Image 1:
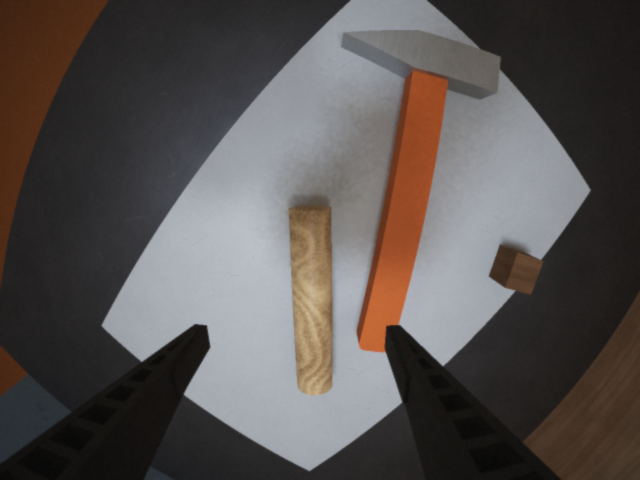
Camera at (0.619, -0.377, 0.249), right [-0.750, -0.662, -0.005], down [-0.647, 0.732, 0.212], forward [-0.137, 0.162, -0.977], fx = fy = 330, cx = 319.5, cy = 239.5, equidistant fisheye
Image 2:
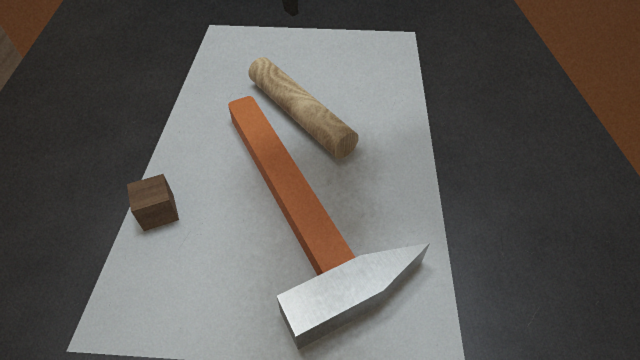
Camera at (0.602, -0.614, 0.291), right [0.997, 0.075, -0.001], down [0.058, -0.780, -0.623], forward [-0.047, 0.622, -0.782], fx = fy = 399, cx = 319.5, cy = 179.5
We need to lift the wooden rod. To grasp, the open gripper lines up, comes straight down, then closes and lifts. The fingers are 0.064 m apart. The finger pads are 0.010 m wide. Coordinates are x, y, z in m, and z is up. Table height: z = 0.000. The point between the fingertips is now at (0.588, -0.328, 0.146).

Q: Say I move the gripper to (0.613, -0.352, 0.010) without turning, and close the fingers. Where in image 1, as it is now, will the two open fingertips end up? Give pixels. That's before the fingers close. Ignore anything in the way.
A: (261, 201) and (348, 200)

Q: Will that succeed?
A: No.
